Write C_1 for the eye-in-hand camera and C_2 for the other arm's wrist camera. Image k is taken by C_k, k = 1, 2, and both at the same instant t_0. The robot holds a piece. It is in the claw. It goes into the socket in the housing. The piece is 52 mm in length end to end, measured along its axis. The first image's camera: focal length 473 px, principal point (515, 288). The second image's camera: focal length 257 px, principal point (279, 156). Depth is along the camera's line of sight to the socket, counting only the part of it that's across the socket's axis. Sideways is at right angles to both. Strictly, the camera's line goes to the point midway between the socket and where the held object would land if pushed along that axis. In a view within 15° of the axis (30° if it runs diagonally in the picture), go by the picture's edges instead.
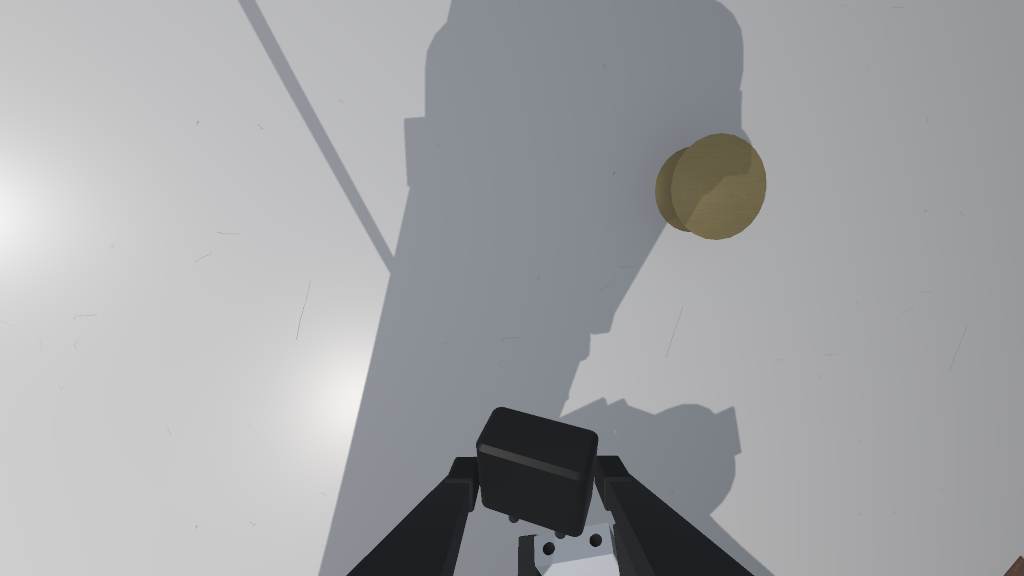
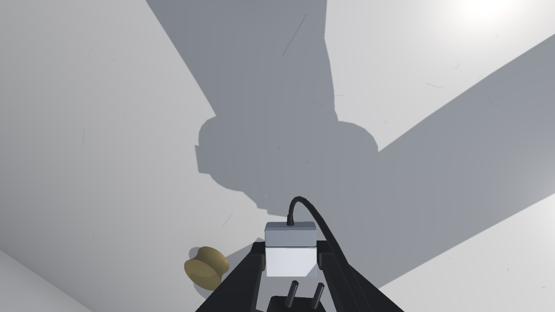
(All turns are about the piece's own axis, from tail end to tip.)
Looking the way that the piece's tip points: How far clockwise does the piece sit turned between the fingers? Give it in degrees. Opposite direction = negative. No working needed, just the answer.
20
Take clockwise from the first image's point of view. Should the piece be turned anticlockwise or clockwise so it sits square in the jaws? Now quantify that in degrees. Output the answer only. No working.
20° anticlockwise
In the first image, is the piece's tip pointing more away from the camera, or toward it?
Away
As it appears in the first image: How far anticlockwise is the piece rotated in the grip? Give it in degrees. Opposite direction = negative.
-20
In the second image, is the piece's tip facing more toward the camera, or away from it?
Toward
